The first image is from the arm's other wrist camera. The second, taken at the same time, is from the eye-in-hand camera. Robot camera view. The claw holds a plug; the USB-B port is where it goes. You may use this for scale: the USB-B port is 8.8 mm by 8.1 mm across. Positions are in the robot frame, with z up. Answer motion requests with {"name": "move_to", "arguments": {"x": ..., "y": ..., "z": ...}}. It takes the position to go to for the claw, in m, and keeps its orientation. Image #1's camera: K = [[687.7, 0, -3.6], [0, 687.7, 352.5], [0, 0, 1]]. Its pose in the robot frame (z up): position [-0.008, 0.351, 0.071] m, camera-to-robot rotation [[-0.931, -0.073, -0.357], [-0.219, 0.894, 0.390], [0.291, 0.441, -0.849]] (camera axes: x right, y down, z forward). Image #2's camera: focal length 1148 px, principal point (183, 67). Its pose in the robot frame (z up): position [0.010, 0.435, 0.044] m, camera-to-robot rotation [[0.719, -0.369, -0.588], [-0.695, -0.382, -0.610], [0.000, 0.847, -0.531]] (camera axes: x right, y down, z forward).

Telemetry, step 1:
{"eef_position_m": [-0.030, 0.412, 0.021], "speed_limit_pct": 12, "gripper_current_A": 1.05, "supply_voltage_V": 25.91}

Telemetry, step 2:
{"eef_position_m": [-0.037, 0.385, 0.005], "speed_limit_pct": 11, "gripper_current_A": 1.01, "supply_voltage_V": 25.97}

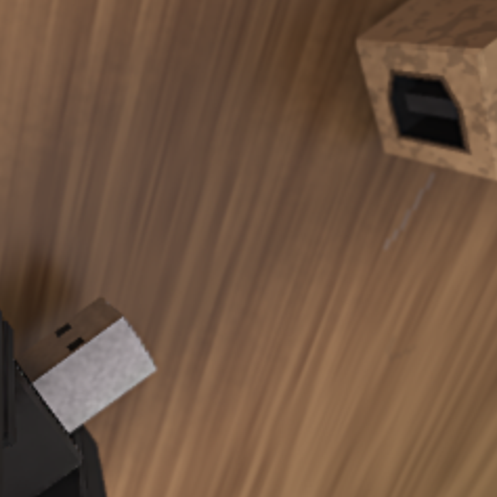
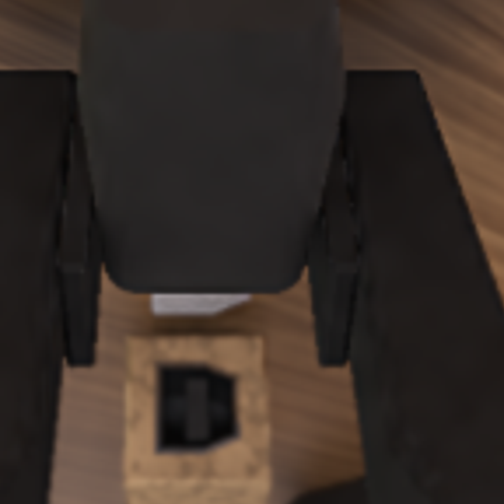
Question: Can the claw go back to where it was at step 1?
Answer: {"name": "move_to", "arguments": {"x": -0.030, "y": 0.412, "z": 0.021}}

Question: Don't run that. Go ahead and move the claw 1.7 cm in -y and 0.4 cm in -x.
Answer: {"name": "move_to", "arguments": {"x": -0.041, "y": 0.368, "z": 0.005}}

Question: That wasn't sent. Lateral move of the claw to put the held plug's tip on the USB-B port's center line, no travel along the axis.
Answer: {"name": "move_to", "arguments": {"x": -0.037, "y": 0.385, "z": 0.005}}
